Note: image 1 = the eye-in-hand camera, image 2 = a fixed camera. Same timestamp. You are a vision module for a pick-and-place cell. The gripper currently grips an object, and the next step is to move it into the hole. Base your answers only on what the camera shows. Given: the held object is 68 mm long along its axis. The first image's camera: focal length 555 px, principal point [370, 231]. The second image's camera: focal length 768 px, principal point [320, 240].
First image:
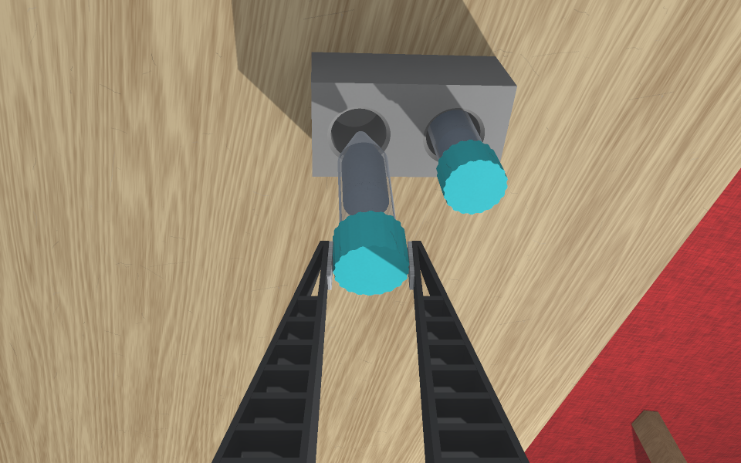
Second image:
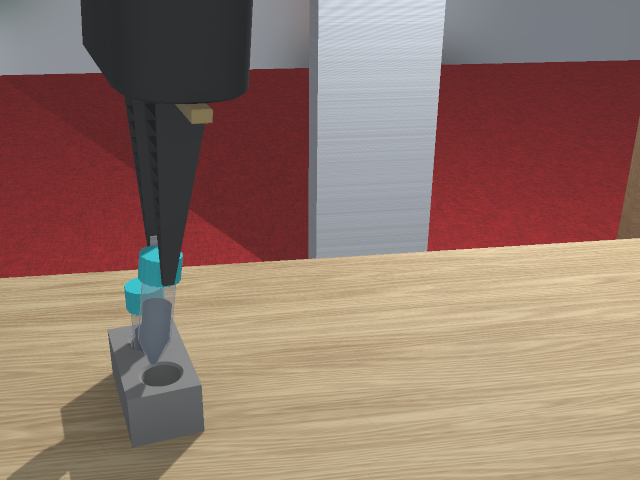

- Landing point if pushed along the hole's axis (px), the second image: [154, 375]
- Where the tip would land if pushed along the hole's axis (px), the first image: [359, 126]
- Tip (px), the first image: [360, 136]
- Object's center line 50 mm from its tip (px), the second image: [159, 283]
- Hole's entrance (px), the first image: [358, 136]

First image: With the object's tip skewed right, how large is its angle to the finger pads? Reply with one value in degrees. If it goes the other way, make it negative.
-3

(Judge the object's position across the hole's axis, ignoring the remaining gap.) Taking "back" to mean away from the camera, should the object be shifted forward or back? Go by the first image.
back

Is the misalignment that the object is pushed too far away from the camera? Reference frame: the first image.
No

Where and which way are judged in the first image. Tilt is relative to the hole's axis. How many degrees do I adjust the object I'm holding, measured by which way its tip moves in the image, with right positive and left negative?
-2°

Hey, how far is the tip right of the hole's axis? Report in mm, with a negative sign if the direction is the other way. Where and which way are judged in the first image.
0.6

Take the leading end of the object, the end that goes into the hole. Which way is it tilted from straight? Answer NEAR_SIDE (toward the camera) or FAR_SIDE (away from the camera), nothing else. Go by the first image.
NEAR_SIDE

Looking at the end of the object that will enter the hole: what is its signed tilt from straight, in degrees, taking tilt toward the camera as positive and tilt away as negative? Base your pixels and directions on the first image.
8°
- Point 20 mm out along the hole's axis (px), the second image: [158, 343]
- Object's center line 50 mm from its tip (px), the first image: [368, 229]
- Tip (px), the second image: [153, 363]
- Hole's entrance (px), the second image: [161, 373]

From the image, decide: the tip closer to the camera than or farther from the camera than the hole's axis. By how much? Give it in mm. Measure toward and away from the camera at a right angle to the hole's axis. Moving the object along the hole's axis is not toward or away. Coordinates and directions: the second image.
Closer, 0.6 mm

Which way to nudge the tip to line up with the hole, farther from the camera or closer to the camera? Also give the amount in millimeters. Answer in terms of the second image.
Farther, 0.6 mm
